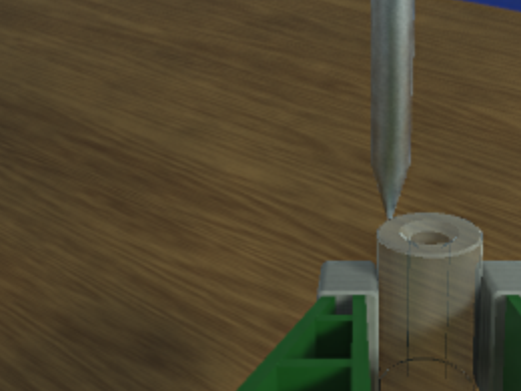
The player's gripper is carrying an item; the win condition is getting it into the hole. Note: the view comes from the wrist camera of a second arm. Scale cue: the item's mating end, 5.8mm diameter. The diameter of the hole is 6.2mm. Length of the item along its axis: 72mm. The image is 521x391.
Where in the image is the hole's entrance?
(429, 231)
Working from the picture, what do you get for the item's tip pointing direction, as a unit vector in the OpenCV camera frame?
[0.00, 0.94, 0.35]
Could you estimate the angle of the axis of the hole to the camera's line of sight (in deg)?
66
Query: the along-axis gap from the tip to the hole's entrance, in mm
1.5
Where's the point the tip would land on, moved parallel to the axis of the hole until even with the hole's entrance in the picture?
(389, 226)
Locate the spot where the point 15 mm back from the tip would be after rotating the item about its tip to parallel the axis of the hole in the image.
(389, 120)
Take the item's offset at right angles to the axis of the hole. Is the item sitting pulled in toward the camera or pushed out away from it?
Pushed out away from the camera, 1.6 mm.
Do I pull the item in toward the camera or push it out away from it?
Pull it in toward the camera, 1.6 mm.
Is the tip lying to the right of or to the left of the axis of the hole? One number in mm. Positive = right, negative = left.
-6.0
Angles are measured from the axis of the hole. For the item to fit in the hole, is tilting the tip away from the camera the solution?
No
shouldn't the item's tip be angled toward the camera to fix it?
yes
